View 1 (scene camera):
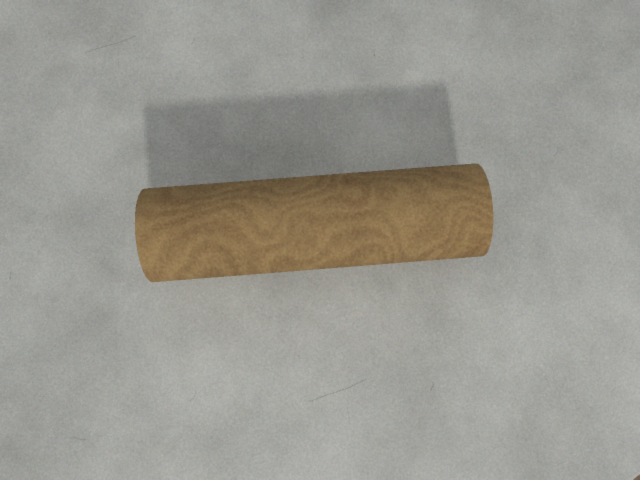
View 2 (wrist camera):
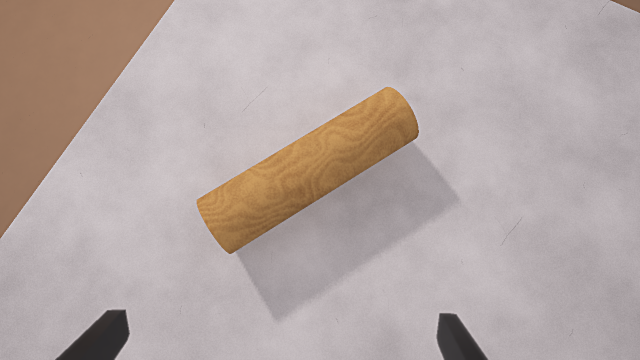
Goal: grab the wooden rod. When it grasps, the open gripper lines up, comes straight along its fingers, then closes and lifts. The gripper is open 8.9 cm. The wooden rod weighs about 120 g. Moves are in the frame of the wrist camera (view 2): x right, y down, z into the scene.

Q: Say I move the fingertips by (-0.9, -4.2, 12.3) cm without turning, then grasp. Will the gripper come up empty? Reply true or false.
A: true

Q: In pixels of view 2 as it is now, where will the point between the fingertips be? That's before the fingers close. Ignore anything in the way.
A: (289, 178)

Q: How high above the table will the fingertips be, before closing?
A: 3.5 cm

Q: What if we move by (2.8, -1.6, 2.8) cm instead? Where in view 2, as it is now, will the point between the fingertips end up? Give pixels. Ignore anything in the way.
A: (368, 249)
